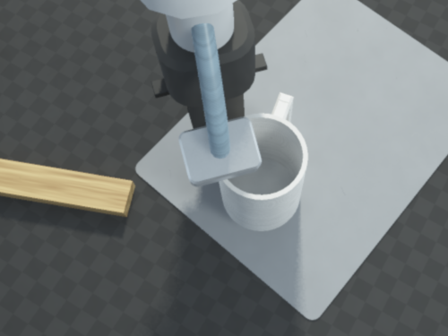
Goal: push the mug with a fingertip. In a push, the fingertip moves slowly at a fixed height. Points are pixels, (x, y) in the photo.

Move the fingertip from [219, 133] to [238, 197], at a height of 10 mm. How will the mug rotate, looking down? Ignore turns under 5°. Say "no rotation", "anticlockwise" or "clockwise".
anticlockwise
